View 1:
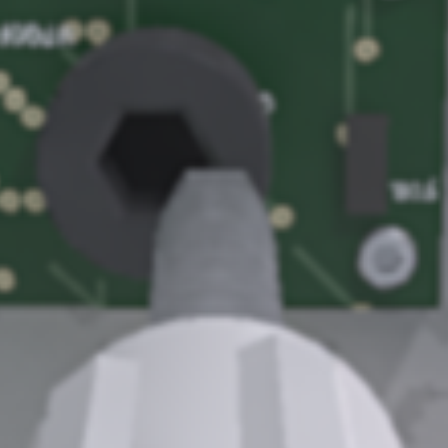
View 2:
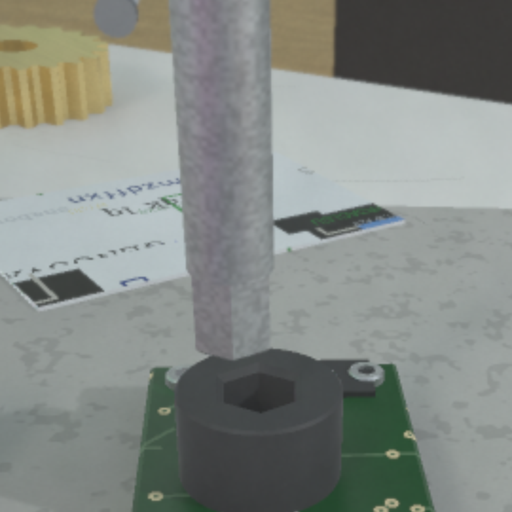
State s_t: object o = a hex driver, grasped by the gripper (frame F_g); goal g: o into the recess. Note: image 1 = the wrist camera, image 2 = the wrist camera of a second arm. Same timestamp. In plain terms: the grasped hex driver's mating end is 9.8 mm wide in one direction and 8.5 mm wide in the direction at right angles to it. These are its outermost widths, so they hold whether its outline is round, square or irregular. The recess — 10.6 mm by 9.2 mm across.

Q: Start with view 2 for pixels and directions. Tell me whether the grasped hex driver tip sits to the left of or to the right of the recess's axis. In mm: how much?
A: 3 mm left
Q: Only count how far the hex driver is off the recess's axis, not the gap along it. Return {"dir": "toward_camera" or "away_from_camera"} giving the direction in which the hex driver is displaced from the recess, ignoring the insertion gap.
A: {"dir": "toward_camera"}
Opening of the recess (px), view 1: (153, 164)
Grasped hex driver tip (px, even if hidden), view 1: (215, 217)
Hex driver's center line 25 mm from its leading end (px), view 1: (215, 279)
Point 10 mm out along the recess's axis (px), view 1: (148, 183)
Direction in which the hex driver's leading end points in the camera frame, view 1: [0.00, -0.35, 0.94]
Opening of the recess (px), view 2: (259, 386)
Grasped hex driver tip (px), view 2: (233, 343)
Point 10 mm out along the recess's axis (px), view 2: (258, 316)
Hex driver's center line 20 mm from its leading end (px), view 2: (227, 181)
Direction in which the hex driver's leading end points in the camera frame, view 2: [-0.06, 0.84, 0.54]
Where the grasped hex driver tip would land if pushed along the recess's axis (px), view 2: (235, 411)
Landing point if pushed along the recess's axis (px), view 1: (216, 198)
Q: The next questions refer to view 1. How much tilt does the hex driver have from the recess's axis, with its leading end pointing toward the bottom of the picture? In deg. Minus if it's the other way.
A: -1
